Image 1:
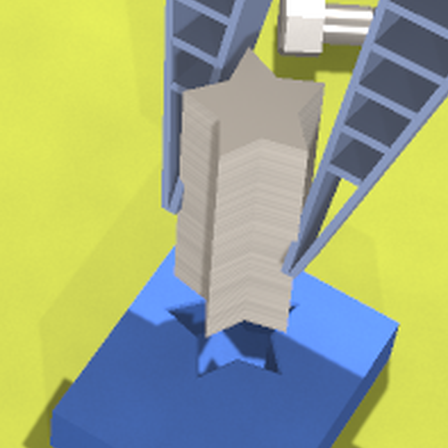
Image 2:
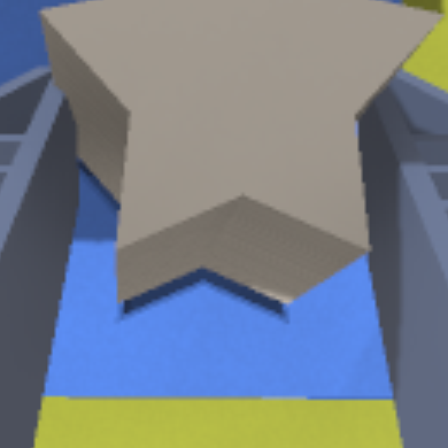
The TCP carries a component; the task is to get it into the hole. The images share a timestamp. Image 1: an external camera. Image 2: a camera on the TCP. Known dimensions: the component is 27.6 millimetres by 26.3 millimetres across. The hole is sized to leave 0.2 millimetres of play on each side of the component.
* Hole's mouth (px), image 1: [233, 325]
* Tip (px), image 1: [240, 288]
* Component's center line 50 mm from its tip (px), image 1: [253, 147]
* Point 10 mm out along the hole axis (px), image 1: [238, 301]
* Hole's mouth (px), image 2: [203, 204]
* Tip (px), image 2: [202, 187]
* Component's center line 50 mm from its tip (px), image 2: [231, 109]
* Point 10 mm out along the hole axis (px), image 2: [203, 193]
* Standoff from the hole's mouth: 15.2 mm
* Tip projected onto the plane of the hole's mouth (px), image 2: [203, 204]
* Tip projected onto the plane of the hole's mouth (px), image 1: [233, 325]
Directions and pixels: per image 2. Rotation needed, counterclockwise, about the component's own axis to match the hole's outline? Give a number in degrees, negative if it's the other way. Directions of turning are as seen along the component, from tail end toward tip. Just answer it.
0
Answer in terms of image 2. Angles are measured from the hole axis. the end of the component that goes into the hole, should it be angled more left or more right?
right
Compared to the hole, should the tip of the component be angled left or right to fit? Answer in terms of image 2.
Right.
